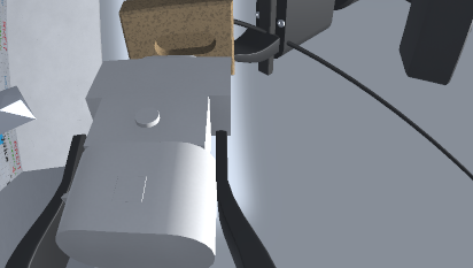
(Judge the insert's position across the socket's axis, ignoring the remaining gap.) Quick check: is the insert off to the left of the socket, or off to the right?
It's off to the left.

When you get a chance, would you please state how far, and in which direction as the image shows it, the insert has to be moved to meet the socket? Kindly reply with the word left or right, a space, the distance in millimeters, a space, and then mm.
right 6.1 mm

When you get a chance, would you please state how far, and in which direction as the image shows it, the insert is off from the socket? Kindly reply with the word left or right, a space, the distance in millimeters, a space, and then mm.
left 6.1 mm

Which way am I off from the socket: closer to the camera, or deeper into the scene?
Closer to the camera.

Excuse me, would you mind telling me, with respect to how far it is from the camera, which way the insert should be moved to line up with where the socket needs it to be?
Farther from the camera

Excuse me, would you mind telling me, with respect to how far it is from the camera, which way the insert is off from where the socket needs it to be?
Too near the camera

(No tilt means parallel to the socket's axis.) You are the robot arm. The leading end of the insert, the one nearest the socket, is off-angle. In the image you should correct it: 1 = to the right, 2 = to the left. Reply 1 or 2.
2

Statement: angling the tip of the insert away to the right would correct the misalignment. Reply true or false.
false
